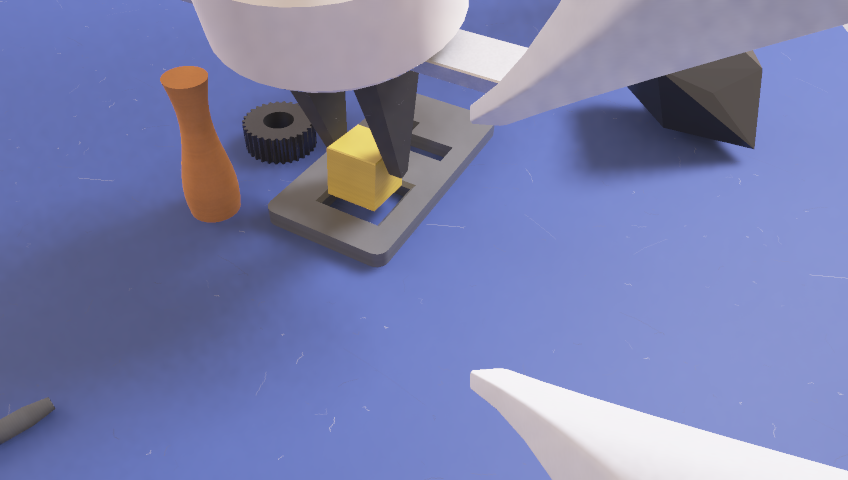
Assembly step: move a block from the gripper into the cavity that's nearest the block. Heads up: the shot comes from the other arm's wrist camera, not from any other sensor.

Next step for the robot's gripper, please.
Tilt the block's back end 2 deg to the left and 4 deg toward the viewer, pivoting on its lower end. Then push it straight in.
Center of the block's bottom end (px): [365, 190]
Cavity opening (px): [366, 192]
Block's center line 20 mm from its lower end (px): [366, 148]
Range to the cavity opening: 26.5 cm
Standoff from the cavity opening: 2.0 mm
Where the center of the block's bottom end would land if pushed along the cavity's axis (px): [365, 193]
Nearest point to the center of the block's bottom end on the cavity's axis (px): [366, 189]
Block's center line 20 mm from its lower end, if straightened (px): [364, 150]
